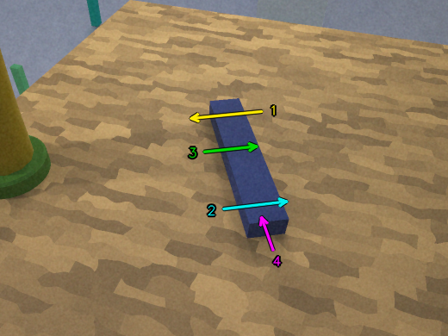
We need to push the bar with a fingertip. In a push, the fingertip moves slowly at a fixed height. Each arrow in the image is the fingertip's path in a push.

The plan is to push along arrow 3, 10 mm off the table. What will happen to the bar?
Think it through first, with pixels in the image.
The push goes from (204, 151) to (256, 146).
In the image, it goes mostly right.
The center of mass is at (242, 158).
The push's line passes above the center of mass.
Pushing right, above the center of mass, turns it clockwise.
Answer: It slides, and turns clockwise by about 25° (seen from above).
